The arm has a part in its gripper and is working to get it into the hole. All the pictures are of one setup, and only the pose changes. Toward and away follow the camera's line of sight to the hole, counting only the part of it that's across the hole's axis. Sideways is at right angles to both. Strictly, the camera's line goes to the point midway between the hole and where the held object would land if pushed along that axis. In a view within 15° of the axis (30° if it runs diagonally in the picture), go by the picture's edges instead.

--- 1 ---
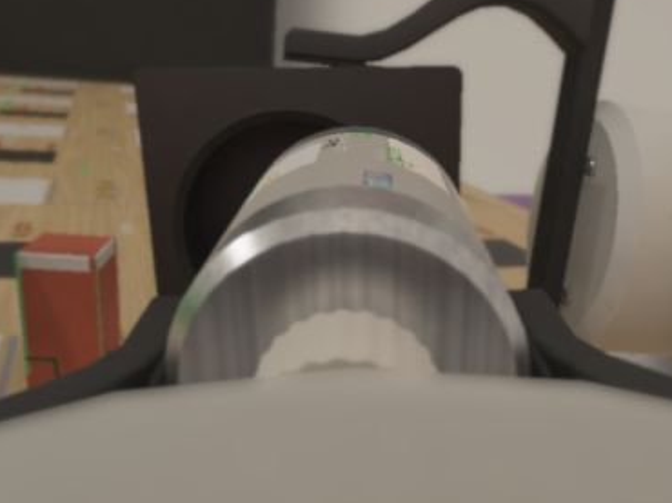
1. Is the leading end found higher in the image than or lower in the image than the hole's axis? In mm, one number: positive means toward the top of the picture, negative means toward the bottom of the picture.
1.5
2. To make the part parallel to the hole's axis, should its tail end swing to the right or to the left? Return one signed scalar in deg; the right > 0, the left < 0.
5

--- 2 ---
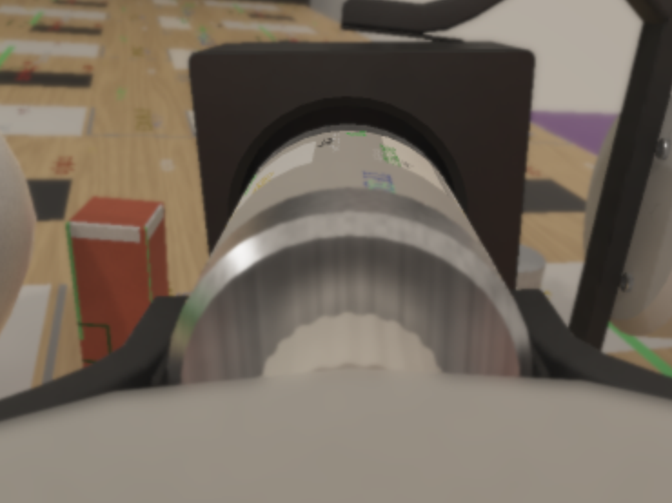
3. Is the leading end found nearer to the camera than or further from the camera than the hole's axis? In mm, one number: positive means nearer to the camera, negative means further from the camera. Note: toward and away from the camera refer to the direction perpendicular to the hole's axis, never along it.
0.0
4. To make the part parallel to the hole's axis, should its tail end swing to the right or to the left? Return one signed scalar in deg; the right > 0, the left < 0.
0

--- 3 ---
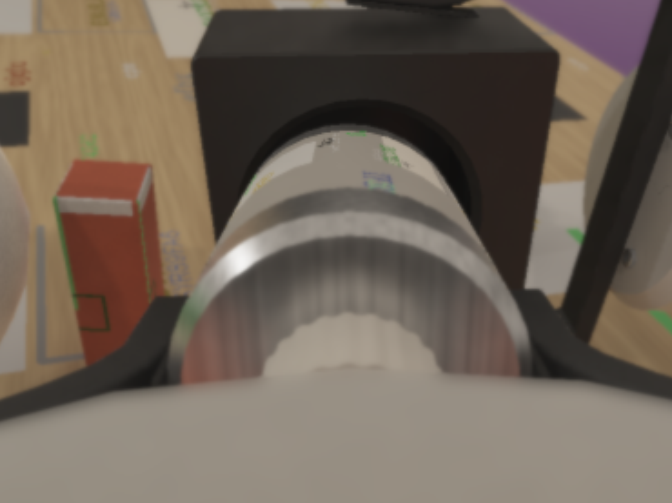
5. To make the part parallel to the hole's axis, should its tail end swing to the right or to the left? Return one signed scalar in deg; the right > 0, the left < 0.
2

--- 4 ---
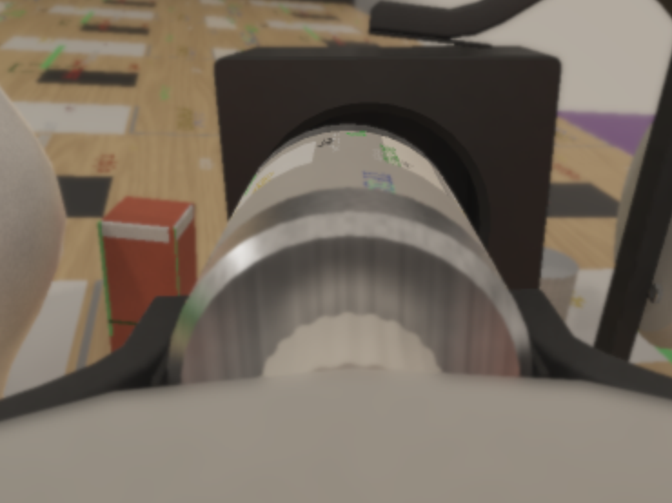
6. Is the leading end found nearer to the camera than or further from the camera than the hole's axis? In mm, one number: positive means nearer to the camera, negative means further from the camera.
0.5
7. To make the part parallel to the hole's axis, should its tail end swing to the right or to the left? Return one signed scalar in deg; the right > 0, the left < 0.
-3

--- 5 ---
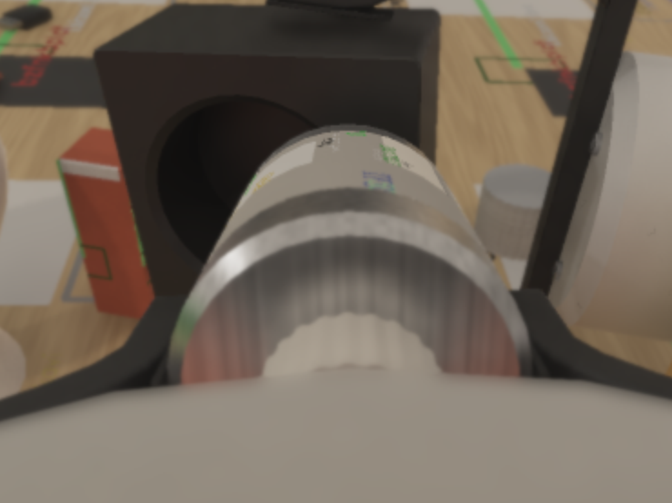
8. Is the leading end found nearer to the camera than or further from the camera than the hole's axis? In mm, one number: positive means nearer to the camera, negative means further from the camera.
14.9
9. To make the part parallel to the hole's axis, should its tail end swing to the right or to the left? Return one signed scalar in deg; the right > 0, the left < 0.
-5

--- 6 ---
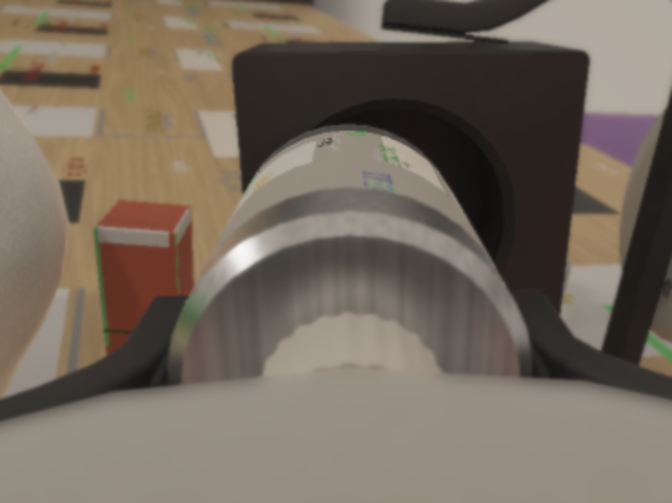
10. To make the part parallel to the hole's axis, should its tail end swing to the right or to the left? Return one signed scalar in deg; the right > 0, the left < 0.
0
